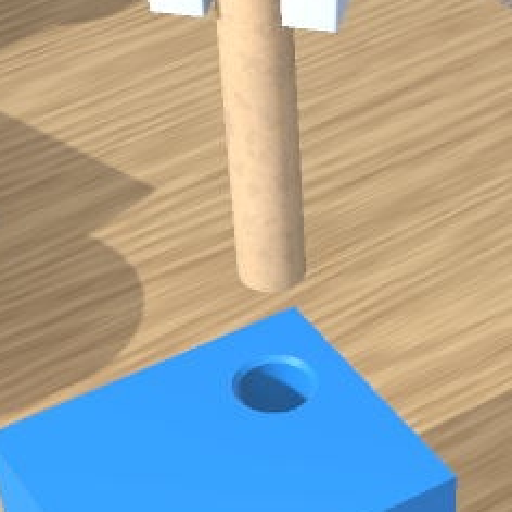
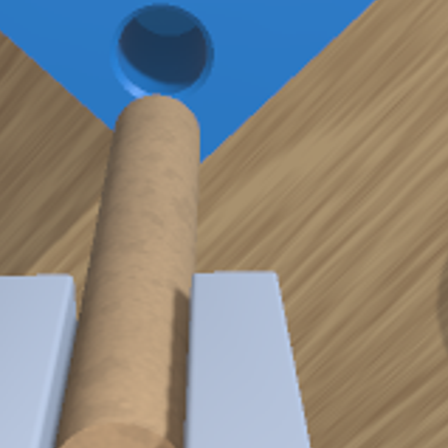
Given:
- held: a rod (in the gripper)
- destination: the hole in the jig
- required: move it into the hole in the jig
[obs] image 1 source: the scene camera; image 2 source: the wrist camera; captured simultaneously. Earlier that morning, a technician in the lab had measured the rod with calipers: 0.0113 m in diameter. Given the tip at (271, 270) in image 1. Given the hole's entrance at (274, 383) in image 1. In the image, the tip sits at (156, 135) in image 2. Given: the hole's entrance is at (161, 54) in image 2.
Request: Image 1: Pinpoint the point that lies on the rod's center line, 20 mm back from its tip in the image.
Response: (265, 169)
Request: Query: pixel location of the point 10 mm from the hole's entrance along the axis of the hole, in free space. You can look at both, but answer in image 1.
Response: (271, 339)
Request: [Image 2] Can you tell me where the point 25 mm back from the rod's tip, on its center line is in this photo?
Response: (147, 219)
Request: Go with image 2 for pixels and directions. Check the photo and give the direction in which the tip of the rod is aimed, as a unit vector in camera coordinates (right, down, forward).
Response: [0.01, -0.46, 0.89]
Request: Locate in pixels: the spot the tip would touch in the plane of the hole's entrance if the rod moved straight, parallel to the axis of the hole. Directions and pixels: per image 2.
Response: (163, 77)
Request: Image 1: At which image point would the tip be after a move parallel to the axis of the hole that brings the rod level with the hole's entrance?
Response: (278, 370)
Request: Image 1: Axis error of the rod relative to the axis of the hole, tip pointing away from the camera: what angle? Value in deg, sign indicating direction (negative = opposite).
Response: 0.0
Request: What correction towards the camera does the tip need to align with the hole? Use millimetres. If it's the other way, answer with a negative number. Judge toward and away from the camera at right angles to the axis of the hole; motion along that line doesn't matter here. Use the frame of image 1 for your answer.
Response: 3.3
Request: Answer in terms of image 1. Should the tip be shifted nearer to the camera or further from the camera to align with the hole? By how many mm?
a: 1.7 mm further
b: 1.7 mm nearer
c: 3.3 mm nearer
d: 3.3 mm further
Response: c
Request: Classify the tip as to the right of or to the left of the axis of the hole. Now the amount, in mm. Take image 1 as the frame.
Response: Right, 0.8 mm
